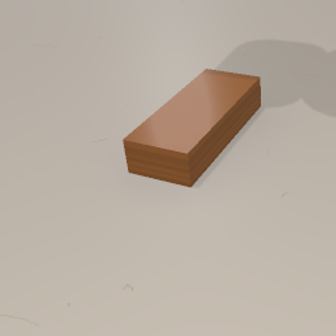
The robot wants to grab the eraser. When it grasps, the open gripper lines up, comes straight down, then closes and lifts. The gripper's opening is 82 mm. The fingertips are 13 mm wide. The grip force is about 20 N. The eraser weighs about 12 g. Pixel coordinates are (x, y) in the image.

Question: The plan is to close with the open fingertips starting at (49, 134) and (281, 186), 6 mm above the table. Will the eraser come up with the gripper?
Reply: Yes
